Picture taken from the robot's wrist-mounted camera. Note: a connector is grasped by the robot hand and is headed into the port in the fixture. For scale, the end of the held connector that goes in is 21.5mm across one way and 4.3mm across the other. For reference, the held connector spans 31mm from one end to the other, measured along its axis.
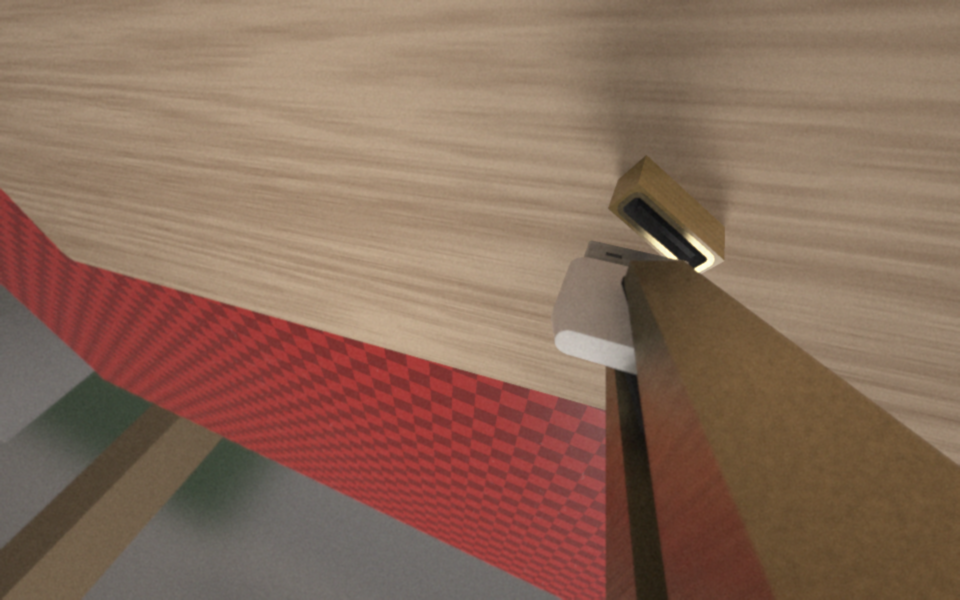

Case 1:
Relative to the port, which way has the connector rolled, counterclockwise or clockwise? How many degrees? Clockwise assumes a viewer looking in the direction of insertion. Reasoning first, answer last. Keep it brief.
Across its leading end, its midline runs from (587, 246) to (686, 269)
Matched to the port, that would run from (600, 226) to (669, 287)
So it's rolled about 33° counterclockwise
Final answer: Counterclockwise, 33°
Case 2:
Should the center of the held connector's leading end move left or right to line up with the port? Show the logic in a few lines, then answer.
Leading end at (635, 257), port at (665, 234)
Gap along the axis ≈ 4.7 mm
Pushed straight in, it lands at (638, 245)
Its miss has a component of 24.1 px left
Scale that way ≈ 4.77 px/mm
Offset = 24.1 / 4.77 = 5.1 mm
Final answer: Right
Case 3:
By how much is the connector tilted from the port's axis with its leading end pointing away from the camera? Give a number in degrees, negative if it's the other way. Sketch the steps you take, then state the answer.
If it were straight, the connector would be seen about 38° from end-on
It's seen about 34° from end-on
Its tail end leans 38 - 34 = 4° closer to the camera, so its leading end points farther from the camera
Final answer: 4
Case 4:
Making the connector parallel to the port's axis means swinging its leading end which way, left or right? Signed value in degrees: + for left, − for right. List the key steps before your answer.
Leading end at (635, 257)
30 mm back along its center line: (618, 354)
If it were straight, that would be at (611, 360)
The difference has a component of 5.6 px right
At about 6.02 px/mm, that's 5.6 / 6.02 = 0.9 mm
Its tail end leans asin(0.9 / 30) = 2° that way, so its leading end points left
Final answer: -2
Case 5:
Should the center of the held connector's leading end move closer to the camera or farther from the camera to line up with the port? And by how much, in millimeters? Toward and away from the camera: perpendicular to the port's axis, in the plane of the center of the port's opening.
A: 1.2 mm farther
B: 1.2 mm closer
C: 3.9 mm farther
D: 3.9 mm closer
D
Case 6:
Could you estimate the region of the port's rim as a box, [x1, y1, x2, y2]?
[620, 195, 710, 270]
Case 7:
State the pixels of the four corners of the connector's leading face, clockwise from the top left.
(589, 239), (690, 261), (683, 277), (585, 254)
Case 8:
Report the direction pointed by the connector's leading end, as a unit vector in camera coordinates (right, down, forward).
[0.35, -0.62, 0.70]
